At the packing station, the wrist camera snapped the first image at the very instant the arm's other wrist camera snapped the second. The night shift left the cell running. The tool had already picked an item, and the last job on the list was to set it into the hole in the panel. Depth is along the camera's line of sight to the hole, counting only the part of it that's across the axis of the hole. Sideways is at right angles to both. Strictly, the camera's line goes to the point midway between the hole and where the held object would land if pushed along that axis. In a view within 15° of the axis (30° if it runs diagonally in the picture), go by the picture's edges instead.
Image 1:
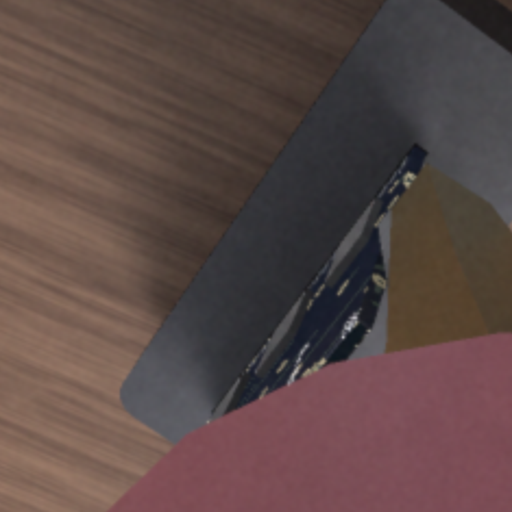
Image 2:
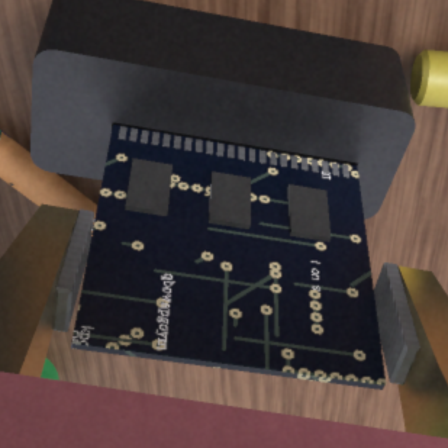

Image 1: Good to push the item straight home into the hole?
Yes. It's lined up and straight, so slide it straight in.
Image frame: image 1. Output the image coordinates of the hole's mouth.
[311, 292]
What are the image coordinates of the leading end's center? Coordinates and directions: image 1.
[311, 293]
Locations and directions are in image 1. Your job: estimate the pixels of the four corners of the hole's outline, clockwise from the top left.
[415, 142], [429, 152], [223, 420], [211, 412]
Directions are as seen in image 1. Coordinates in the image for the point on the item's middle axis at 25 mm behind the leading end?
[273, 380]
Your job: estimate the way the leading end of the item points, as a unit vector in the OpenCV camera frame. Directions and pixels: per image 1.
[0.19, -0.49, 0.85]
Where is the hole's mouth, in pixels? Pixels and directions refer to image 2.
[236, 147]
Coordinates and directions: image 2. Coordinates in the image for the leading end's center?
[236, 148]
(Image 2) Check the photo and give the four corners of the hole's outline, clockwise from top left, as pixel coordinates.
[112, 122], [358, 163], [355, 171], [111, 131]
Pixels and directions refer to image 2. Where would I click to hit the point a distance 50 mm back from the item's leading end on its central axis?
[232, 362]
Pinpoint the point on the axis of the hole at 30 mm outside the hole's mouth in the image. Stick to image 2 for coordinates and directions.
[235, 262]
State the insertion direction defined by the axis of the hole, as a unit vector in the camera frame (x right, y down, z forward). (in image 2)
[0.01, -0.73, 0.68]
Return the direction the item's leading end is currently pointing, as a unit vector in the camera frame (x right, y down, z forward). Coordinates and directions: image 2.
[0.01, -0.73, 0.68]
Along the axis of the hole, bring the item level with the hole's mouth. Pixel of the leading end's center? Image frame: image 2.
[236, 147]
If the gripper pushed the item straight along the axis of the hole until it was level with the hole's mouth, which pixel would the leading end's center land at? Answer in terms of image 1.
[311, 292]
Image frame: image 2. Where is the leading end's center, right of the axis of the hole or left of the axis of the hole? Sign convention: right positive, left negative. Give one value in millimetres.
0.0
